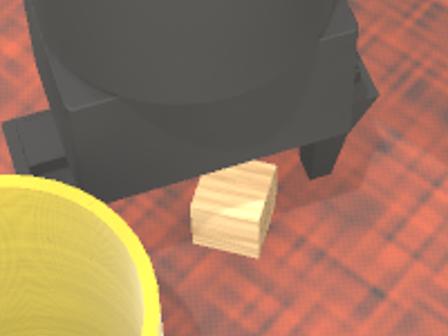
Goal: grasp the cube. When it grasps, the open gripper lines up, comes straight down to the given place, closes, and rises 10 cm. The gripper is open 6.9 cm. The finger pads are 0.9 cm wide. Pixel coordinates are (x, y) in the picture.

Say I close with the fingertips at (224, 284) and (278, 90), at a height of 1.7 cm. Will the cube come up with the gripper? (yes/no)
yes
